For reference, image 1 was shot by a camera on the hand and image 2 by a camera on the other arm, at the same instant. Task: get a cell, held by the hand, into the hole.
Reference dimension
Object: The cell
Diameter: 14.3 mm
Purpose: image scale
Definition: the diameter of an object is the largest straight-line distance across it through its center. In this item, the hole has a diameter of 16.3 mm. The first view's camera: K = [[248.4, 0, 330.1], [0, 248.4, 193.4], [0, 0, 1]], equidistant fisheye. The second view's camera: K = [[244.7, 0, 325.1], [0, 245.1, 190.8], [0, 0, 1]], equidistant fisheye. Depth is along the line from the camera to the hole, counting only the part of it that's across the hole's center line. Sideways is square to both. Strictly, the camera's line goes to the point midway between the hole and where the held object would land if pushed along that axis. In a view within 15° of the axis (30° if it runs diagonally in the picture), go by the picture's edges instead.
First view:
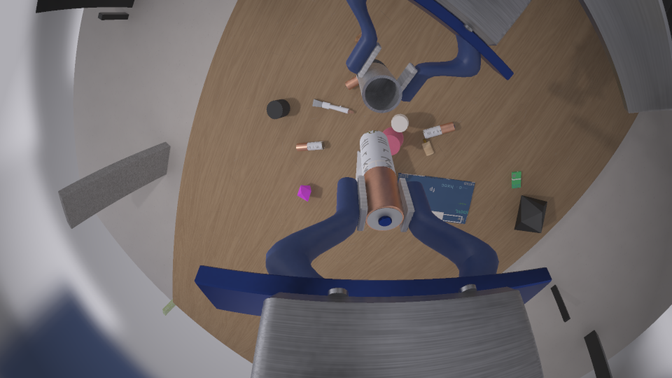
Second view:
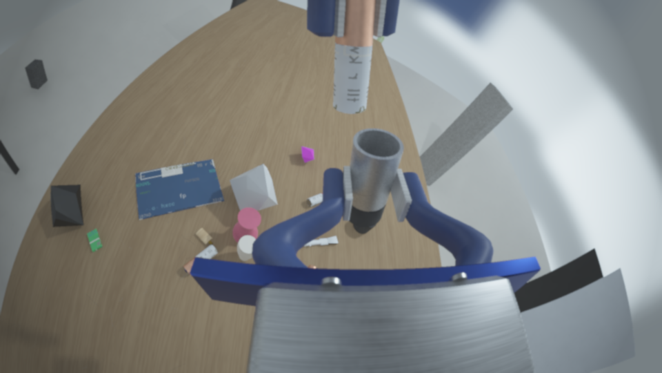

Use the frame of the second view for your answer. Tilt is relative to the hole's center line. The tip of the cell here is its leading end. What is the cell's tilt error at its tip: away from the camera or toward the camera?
The tip is off by 3° toward the camera.
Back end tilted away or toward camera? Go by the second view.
away
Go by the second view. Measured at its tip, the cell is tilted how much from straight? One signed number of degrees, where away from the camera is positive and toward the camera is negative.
-3°
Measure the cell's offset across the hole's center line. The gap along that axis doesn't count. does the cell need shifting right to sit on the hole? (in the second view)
yes
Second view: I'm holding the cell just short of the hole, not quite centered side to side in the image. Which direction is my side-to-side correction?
Rightward.
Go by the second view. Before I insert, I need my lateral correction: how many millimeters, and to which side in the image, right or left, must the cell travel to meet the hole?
14 mm, right
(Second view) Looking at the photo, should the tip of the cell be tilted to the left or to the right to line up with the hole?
To the left.
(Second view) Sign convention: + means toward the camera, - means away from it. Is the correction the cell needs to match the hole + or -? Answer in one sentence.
The correction is +.
